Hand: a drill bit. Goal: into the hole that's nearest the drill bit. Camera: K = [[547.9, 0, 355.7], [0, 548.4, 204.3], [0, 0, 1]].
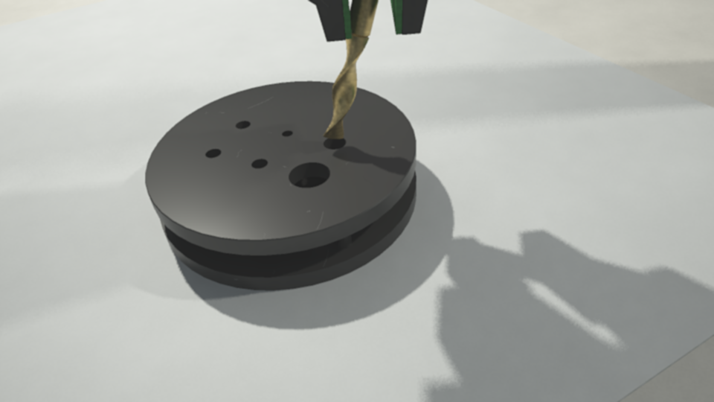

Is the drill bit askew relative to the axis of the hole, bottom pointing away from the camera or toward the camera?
toward
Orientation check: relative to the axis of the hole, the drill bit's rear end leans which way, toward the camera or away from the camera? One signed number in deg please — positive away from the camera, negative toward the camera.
9
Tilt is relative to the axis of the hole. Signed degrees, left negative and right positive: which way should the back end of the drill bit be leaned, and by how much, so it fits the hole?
-19°
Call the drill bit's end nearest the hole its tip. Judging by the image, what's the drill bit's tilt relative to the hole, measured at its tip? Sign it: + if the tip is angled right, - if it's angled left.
-19°
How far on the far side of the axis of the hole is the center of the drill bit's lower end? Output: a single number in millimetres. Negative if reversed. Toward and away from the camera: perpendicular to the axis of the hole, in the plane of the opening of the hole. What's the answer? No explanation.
-3.1
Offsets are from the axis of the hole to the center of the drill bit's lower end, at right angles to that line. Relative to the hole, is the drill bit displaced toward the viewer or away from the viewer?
Toward the viewer
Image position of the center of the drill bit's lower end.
(333, 136)
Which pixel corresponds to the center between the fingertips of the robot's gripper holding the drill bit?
(371, 17)
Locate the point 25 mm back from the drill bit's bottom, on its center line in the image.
(347, 74)
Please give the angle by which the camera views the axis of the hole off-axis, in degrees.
56 degrees
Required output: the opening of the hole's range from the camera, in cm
21.9 cm
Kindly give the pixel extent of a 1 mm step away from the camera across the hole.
1.4
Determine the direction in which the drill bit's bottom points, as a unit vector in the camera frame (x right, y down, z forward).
[-0.23, 0.84, 0.49]
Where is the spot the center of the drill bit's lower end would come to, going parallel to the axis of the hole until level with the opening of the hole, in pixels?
(334, 147)
